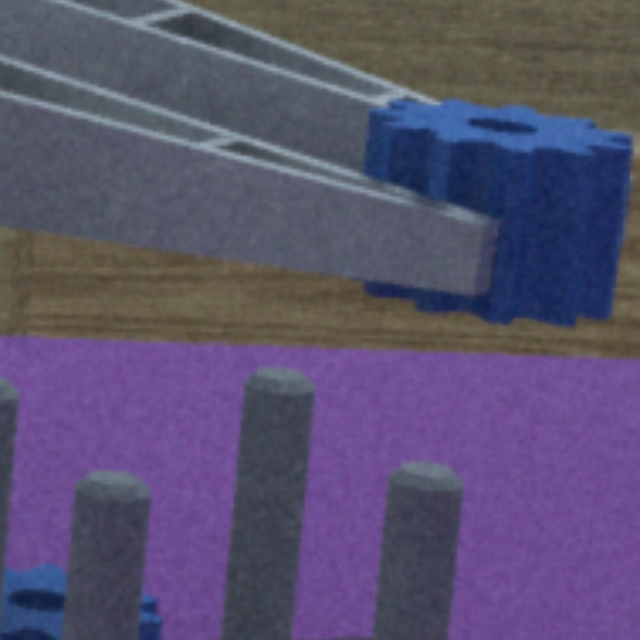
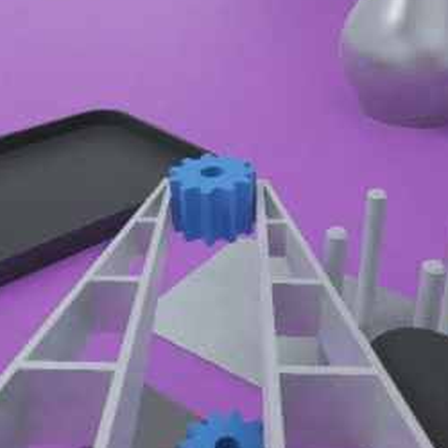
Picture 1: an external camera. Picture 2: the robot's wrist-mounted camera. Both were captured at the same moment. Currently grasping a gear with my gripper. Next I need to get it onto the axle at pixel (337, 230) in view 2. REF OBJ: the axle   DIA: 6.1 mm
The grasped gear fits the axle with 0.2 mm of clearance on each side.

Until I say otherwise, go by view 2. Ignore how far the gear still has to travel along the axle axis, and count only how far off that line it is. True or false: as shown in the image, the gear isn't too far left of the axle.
False
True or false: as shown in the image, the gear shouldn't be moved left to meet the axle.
True
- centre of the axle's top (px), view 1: (281, 374)
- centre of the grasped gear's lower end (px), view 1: (481, 294)
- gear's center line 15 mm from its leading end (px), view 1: (501, 135)
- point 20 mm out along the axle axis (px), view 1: (302, 150)
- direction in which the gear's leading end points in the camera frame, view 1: [-0.08, 0.98, 0.17]
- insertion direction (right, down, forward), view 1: [-0.06, 0.98, 0.20]
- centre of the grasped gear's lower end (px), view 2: (214, 222)
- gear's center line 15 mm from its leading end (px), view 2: (212, 174)
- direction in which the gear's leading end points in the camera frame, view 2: [0.04, 0.91, 0.41]
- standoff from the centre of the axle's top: 0.2 cm
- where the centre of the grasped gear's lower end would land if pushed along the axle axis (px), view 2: (214, 227)
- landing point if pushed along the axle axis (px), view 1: (479, 311)
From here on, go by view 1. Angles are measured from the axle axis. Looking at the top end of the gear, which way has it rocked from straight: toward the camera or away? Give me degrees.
Away from the camera, 2.2°
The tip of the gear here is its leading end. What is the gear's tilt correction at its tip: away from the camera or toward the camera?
The tip needs 2.2° away from the camera.
